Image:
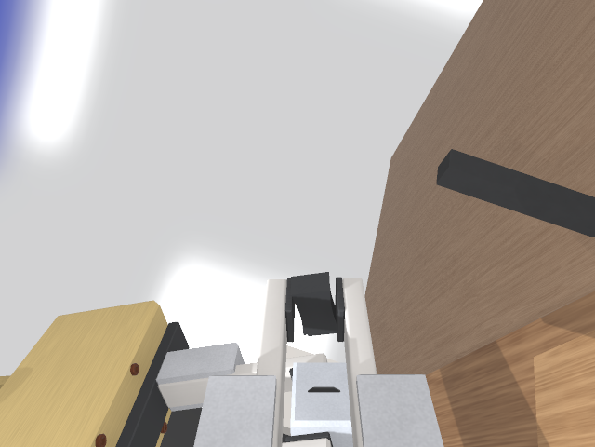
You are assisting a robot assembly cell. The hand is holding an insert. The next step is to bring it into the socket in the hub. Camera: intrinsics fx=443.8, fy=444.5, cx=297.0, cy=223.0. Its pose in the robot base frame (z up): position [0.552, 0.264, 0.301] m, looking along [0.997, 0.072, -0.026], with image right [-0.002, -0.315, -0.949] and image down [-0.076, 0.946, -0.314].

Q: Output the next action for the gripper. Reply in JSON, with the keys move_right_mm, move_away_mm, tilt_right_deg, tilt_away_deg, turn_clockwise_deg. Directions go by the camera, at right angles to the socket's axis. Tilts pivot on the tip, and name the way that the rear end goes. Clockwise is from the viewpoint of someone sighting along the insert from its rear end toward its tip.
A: {"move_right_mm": 0.0, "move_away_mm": -0.3, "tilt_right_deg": 9, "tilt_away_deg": 13, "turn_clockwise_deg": -1}
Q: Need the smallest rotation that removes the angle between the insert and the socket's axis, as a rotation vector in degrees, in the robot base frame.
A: [9, 1, 13]
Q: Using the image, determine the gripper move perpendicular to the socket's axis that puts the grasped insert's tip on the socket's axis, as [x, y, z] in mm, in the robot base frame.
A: [-0.3, 0.1, 0.0]
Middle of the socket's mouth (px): (323, 389)
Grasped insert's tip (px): (323, 332)
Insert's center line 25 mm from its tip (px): (310, 284)
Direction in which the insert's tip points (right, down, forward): [0.20, 0.75, 0.63]
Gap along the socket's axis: 26.9 mm
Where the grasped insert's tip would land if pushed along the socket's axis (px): (323, 389)
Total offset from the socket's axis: 0.3 mm
